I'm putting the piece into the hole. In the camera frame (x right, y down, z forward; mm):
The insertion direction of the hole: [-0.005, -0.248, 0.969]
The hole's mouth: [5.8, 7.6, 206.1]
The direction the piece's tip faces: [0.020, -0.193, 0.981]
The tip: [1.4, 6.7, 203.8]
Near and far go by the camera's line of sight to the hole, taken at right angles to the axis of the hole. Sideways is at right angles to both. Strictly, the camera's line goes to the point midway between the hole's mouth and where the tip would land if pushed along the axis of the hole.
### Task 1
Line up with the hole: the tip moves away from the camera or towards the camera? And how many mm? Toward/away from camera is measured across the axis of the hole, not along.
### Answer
Away, 1.9 mm
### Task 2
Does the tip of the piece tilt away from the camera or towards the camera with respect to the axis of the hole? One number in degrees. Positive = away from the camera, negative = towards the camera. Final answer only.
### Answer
+3
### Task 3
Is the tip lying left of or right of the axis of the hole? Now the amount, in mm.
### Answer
Left, 4.3 mm
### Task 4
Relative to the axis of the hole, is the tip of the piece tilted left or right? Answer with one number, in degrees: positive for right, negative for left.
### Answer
+1
